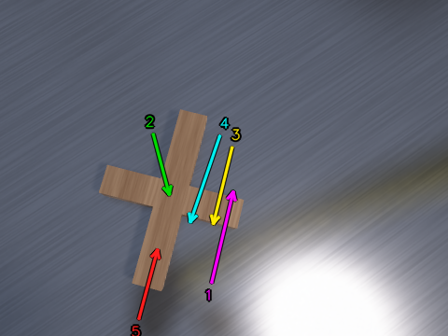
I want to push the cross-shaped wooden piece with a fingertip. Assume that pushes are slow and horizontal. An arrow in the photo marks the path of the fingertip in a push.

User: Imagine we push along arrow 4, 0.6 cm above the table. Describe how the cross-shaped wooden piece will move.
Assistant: It slides, and turns clockwise by about 30° (seen from above).

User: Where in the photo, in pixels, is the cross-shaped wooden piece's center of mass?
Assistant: [171, 197]

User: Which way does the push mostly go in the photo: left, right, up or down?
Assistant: down
